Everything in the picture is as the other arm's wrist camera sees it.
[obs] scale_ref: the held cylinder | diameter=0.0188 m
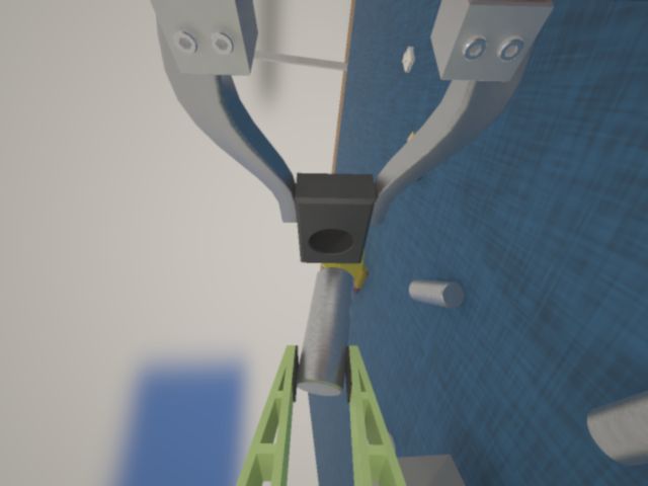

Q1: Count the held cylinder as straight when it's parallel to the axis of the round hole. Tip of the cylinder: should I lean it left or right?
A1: Left.
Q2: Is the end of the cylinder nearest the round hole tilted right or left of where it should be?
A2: right
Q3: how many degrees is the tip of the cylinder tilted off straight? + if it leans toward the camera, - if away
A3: -5°
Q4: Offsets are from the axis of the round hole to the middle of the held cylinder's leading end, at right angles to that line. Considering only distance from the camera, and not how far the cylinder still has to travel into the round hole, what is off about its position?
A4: It is too far from the camera
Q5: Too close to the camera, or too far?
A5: Too far.
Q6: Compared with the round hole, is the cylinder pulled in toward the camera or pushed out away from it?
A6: Pushed out
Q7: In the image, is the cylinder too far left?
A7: No
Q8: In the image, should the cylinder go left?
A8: Yes
